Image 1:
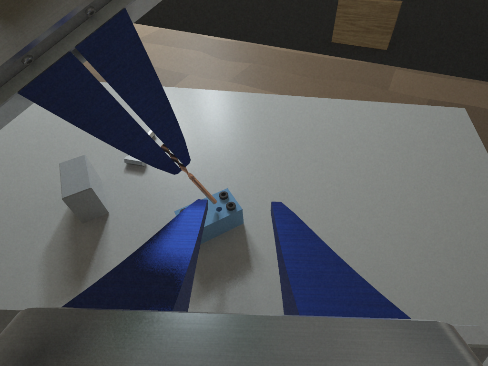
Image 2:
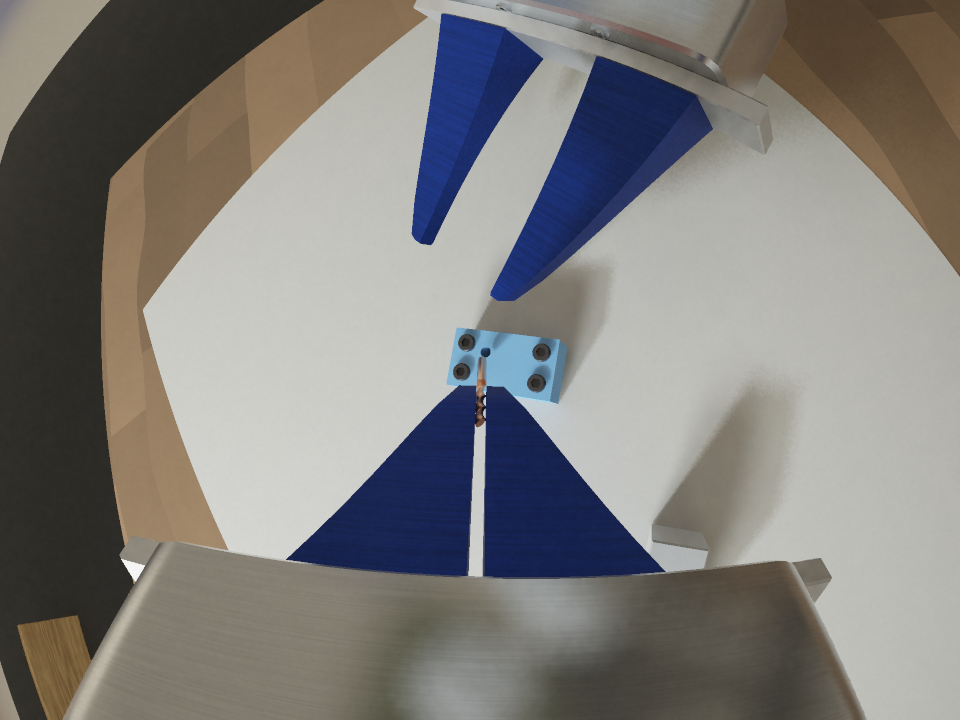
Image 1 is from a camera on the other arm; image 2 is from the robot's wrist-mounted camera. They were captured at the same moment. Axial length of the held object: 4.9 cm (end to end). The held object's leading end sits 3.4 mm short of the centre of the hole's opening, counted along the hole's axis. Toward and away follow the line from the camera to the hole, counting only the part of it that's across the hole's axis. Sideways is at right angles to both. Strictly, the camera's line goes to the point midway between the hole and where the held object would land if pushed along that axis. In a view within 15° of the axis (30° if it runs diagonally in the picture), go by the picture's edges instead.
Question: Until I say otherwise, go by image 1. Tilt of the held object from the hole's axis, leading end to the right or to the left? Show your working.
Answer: Leading end at [215, 202]
30 mm back along its center line: [184, 169]
If it were straight, that would be at [208, 169]
The difference has a component of 24.1 px to the left
At about 1.74 px/mm, that's 24.1 / 1.74 = 13.9 mm
Its tail end leans asin(13.9 / 30) = 28° that way, so its leading end points to the right
So: right

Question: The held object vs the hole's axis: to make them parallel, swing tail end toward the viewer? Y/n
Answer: yes

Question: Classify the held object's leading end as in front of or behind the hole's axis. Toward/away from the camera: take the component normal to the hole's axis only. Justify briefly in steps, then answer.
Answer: Image 1: leading end at [215, 202], hole at [219, 209]
Image 2: leading end at [482, 360], hole at [485, 352]
Let g be the gap along the axis, d the offset away from image 1's camera, and s the offset to the right in image 1
s ≈ -1.5 mm
In image 1 it looks 4.5 mm out along the axis: 0.63 g + 0.78 d + 0.01 s = 4.5
In image 2 it looks 3.1 mm across the axis (down is positive): 1.0 d + 0.02 s = 3.1
Solving: g = 3.3 mm, d = 3.1 mm
So: behind
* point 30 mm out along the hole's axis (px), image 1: [212, 176]
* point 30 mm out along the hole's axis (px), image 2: [453, 336]
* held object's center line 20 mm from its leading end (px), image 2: [481, 381]
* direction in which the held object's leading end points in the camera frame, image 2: [0.01, -0.33, 0.94]
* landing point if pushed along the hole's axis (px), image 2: [485, 361]
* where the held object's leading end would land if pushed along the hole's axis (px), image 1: [216, 206]

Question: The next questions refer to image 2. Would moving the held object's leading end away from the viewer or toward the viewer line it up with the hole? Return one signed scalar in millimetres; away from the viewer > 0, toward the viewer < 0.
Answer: 1.5

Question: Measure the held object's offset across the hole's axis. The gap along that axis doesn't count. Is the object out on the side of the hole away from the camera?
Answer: No

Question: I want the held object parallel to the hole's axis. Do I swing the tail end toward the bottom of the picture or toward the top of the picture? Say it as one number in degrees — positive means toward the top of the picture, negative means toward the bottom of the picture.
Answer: 17

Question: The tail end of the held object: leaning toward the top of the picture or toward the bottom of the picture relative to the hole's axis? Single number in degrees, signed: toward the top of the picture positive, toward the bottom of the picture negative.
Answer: -17
